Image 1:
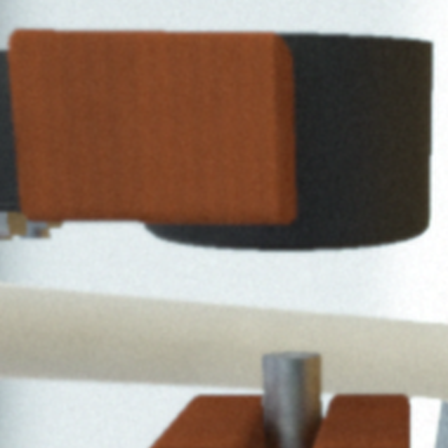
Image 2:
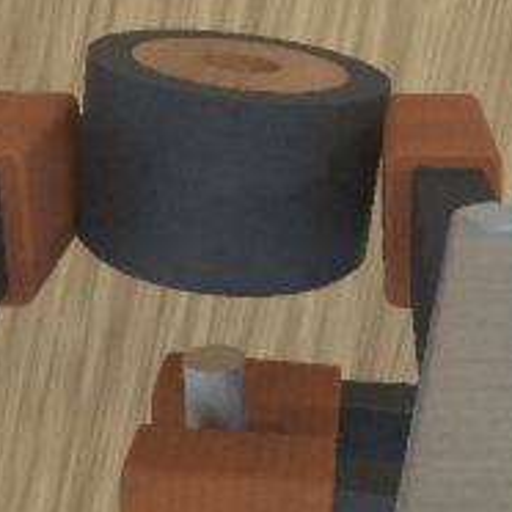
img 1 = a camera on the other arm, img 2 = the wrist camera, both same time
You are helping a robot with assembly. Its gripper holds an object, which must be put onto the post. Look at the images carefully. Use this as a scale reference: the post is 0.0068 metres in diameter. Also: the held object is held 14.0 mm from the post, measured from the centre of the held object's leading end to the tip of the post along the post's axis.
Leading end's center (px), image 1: (290,231)
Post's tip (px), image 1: (291,355)
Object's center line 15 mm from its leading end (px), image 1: (286,86)
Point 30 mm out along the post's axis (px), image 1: (283,79)
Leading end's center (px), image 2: (222,239)
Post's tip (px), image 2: (213,357)
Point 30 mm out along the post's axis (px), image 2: (203,97)
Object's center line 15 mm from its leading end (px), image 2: (237,106)
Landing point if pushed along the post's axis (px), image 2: (226,356)
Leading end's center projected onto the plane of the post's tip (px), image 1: (294,356)
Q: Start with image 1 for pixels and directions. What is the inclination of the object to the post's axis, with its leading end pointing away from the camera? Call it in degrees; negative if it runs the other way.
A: 8
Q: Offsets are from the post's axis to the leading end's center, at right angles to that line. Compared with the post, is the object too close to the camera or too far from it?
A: Too close
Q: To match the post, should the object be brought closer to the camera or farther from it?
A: Farther
